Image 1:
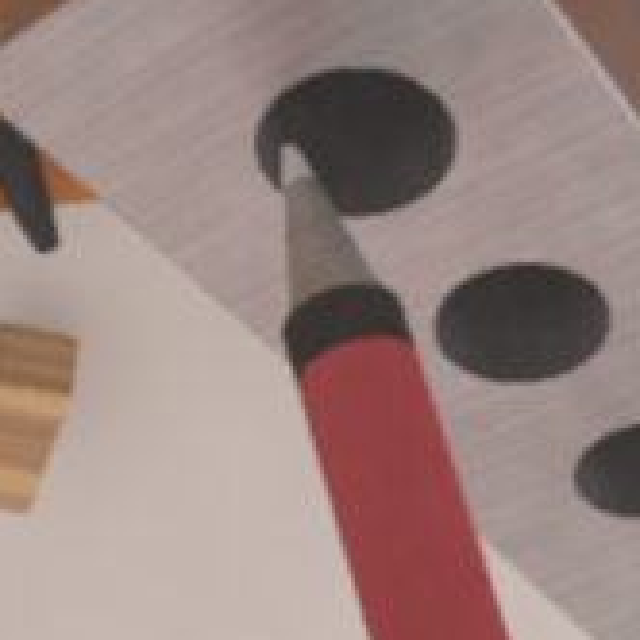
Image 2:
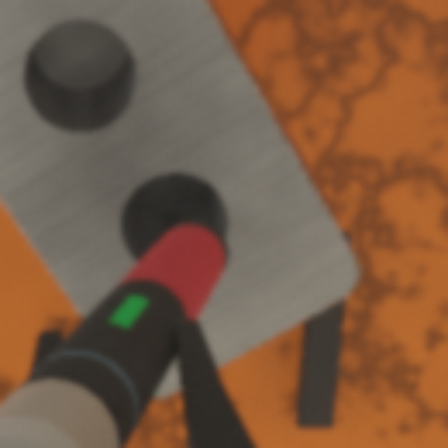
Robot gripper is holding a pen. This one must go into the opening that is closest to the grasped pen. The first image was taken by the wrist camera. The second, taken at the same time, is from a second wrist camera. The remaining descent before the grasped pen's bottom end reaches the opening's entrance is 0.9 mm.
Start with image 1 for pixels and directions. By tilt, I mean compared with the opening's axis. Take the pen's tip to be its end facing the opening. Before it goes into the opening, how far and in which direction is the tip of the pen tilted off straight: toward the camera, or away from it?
8.7° toward the camera
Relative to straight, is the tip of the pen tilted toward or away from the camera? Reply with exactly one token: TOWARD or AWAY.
TOWARD
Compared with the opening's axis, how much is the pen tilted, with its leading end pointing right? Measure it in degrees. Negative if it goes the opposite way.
-13.7
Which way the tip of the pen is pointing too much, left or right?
It points too much to the left.
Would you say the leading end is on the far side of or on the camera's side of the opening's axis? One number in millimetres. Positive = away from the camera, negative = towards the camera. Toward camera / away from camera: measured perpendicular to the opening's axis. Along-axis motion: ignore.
-0.5
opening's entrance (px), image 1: (356, 144)
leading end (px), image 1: (288, 147)
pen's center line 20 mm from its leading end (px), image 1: (351, 351)
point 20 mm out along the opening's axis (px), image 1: (358, 326)
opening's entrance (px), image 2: (174, 224)
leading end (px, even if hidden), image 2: (210, 232)
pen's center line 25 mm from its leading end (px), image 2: (186, 264)
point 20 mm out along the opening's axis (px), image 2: (186, 274)
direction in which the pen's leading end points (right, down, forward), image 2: [0.23, -0.21, 0.95]
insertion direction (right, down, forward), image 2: [0.00, -0.37, 0.93]
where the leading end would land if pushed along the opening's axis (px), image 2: (209, 230)
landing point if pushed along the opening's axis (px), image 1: (289, 140)
